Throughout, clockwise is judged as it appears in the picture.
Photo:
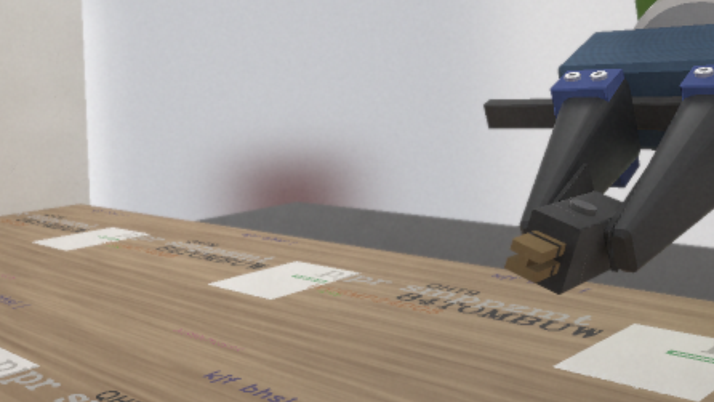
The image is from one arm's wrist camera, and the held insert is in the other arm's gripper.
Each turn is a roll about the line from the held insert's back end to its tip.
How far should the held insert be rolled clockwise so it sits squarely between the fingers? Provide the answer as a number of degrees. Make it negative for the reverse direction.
-19.6
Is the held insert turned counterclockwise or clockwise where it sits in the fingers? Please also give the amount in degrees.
Clockwise, 19.6°
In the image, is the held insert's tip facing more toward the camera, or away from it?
Toward
